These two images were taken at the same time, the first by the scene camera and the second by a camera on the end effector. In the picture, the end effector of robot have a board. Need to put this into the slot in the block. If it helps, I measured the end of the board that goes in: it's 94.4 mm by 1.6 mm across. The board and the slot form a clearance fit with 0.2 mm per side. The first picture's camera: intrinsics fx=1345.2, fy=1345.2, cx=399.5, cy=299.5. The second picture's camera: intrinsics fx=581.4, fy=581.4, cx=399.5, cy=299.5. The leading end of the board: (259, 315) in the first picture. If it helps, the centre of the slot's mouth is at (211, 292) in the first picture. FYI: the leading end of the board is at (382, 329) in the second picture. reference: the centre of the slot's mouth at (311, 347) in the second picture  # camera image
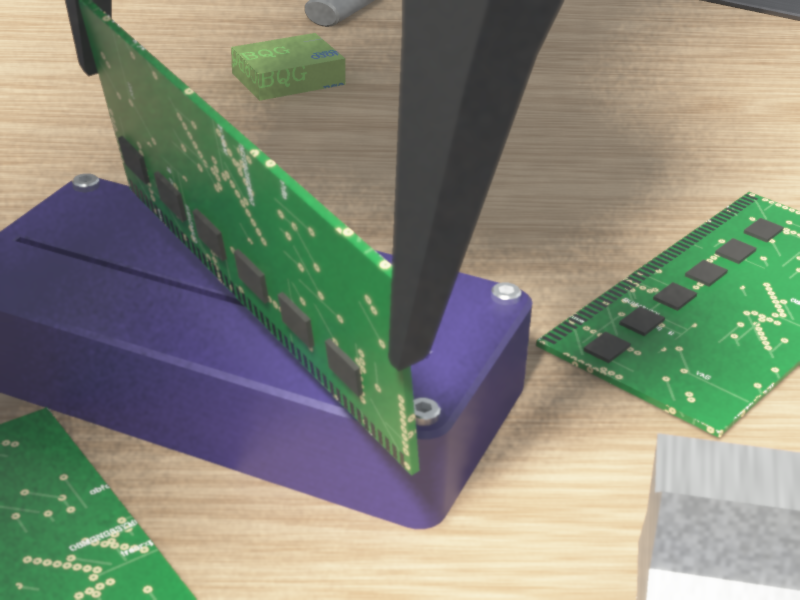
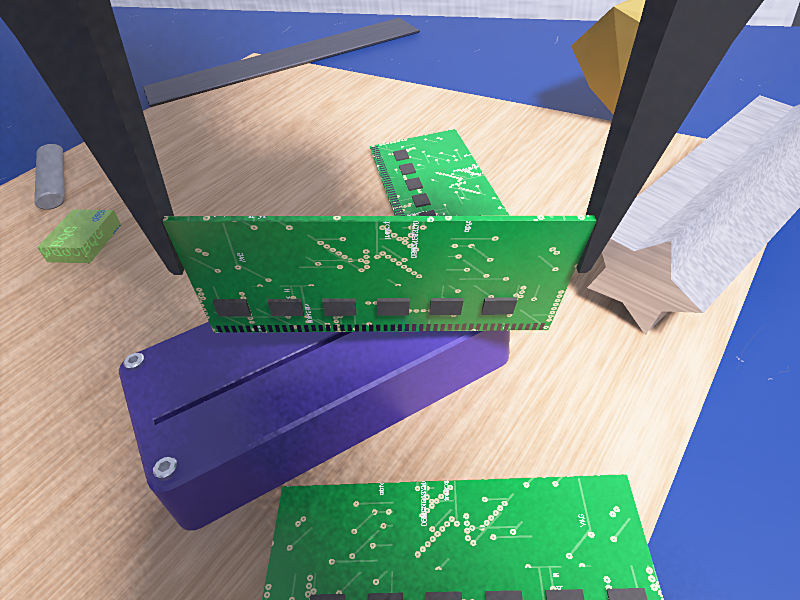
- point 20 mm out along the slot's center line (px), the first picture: (206, 206)
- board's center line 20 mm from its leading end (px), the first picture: (243, 237)
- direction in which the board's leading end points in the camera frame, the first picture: [0.06, 0.69, 0.72]
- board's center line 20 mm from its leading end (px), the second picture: (382, 288)
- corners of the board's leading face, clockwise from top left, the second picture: (223, 328), (539, 325), (539, 330), (222, 333)
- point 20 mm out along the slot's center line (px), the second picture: (296, 299)
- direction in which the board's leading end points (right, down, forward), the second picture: [-0.02, 0.57, 0.82]
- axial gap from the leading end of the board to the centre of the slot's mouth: 8.3 mm
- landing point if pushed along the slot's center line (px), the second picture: (386, 348)
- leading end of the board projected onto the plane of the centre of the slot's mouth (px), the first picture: (260, 351)
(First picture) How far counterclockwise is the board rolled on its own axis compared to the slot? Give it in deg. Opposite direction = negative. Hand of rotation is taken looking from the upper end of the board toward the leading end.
-29
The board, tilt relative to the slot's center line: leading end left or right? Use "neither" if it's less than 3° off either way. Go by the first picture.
right
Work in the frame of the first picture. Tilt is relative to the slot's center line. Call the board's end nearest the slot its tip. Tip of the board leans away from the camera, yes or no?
Yes
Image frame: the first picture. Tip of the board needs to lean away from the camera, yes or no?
No
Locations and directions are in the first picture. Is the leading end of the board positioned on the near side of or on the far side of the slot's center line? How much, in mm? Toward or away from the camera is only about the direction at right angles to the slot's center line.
20.9 mm to the near side
